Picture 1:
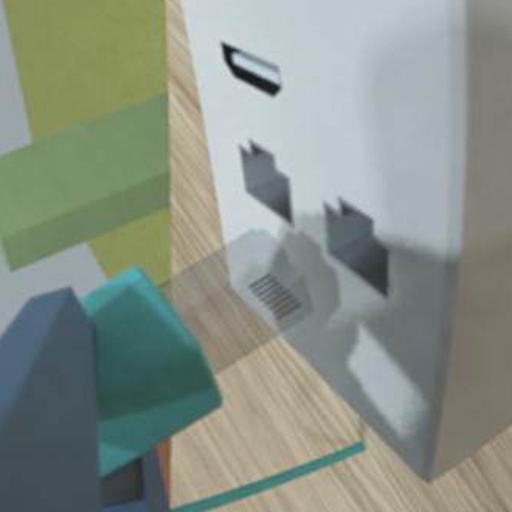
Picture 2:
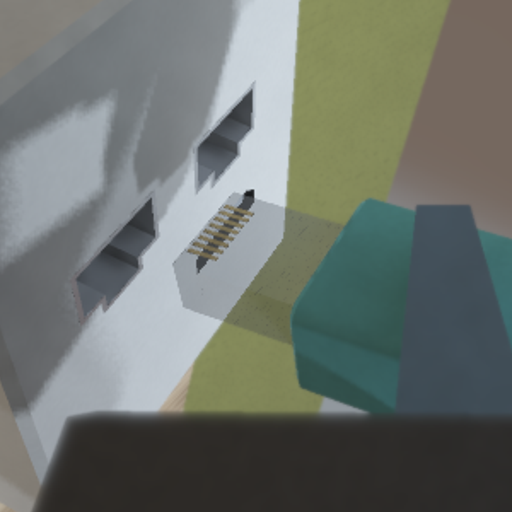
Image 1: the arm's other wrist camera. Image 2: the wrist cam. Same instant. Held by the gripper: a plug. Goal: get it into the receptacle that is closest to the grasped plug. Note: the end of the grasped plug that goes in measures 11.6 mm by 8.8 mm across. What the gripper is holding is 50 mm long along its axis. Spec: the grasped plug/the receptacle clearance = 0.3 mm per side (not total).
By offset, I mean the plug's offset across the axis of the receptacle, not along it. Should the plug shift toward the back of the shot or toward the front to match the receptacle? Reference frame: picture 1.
Toward the front
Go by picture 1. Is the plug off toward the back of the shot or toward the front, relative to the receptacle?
Toward the back
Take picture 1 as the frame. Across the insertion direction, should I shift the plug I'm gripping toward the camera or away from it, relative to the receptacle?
I should shift it toward the camera.
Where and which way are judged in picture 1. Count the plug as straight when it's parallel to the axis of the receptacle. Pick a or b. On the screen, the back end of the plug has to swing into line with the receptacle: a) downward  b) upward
b
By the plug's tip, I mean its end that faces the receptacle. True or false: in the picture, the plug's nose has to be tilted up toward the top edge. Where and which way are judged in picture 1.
False
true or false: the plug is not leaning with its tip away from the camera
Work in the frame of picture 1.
true
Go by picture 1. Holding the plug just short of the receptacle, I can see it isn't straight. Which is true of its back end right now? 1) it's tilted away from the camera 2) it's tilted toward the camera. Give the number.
1
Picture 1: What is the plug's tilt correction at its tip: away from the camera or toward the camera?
The tip needs 8° away from the camera.
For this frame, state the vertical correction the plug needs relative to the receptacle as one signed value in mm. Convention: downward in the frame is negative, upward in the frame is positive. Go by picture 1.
-2 mm
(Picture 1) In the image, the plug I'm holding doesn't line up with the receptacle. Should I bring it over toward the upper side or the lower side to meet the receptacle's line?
lower
